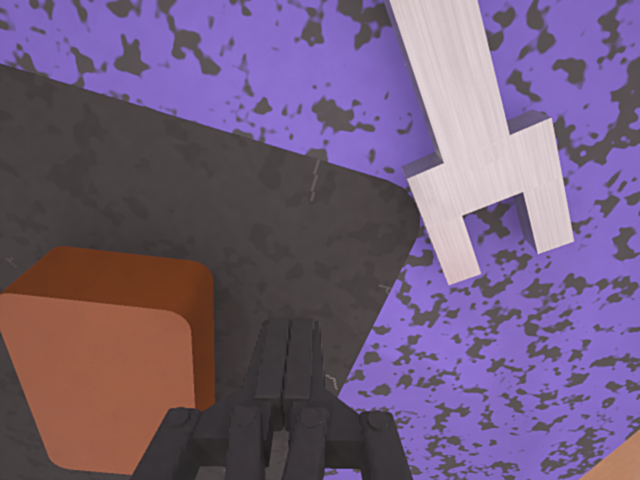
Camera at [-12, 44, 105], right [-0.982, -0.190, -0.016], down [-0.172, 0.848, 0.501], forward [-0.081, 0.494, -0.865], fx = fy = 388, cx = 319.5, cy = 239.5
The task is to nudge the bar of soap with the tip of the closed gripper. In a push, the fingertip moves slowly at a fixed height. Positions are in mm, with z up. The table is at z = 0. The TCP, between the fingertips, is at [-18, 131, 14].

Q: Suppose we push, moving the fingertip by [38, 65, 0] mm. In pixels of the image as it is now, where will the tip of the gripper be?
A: [169, 440]

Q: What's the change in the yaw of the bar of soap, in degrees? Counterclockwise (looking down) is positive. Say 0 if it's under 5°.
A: -24
